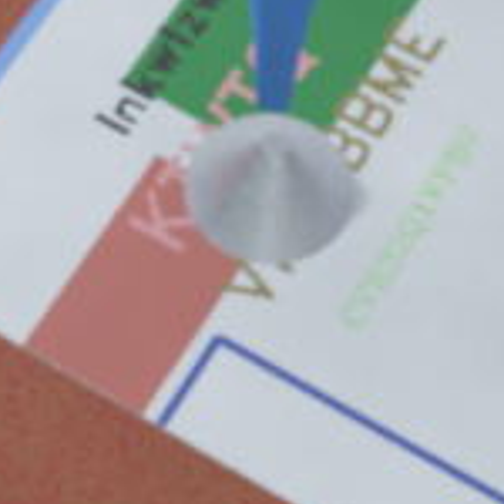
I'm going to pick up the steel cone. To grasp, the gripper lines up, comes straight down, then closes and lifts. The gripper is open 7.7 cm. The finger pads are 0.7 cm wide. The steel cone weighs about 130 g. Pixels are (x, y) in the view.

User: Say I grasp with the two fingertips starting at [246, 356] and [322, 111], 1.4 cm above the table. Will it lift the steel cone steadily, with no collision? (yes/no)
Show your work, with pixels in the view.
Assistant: Way in: clear.
The fingers overlap it by 0.9 cm from their tips.
They meet a corner or a slope.
That's too steep for friction to hold.
Answer: no
